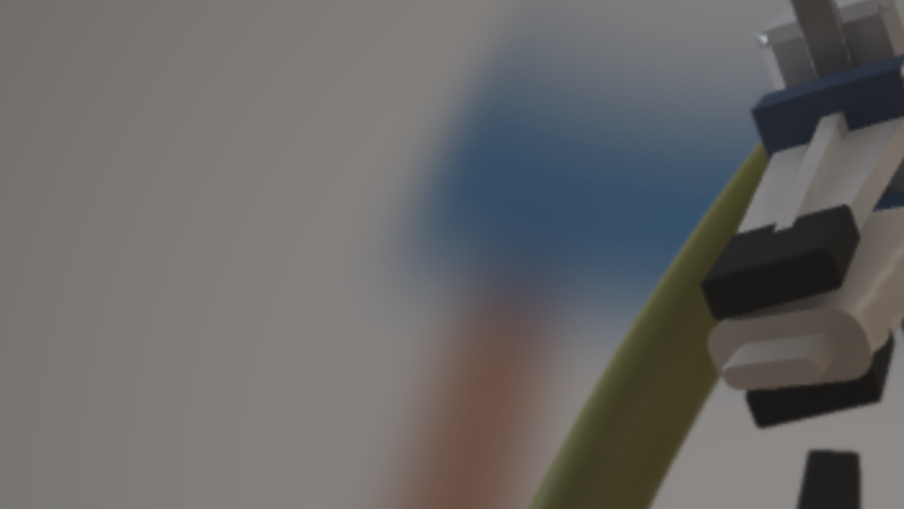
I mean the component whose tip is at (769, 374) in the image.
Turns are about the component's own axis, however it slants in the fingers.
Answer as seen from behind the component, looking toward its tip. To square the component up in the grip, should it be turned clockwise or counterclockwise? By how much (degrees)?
1° clockwise
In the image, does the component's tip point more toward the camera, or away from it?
Toward
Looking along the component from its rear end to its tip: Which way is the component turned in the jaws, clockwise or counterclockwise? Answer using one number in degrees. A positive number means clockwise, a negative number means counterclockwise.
-1
